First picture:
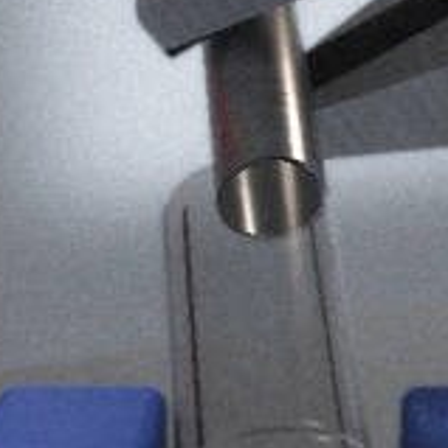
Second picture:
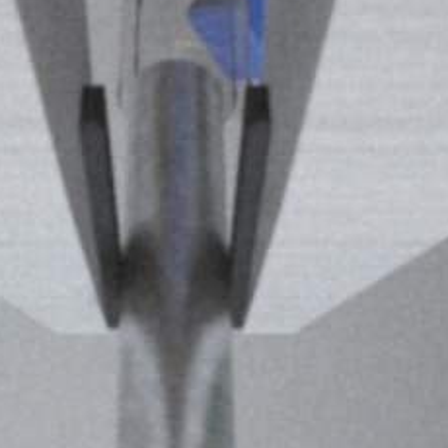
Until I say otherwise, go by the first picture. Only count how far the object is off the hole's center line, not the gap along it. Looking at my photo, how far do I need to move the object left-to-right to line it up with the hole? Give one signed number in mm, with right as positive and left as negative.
-2.6 mm
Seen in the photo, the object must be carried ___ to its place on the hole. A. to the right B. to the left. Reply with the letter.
B
